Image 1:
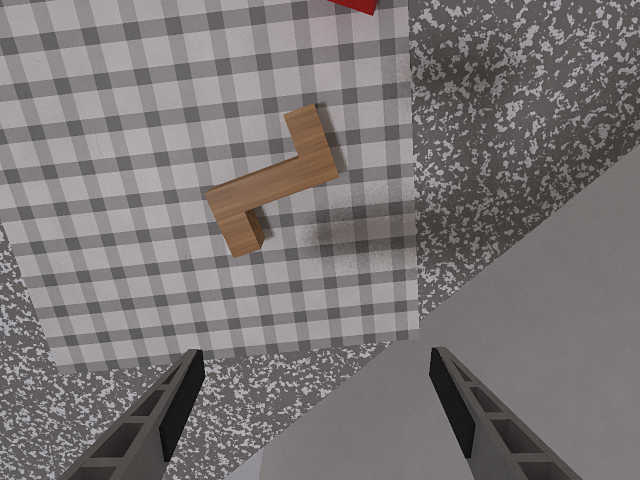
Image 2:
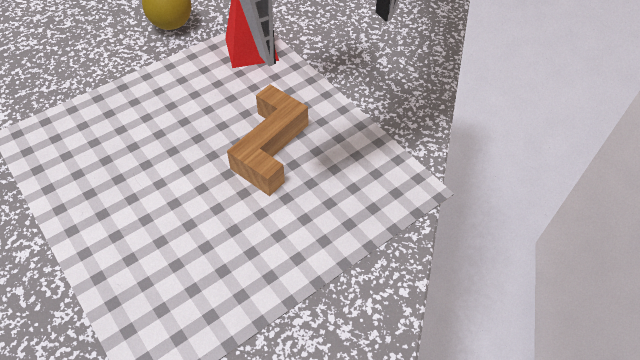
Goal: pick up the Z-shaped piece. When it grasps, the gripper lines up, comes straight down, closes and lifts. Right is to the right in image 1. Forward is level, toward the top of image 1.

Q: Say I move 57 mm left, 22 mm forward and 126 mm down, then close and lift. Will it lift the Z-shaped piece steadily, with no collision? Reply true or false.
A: true

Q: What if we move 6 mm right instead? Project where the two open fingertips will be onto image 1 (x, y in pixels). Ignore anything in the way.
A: [221, 362] and [447, 360]
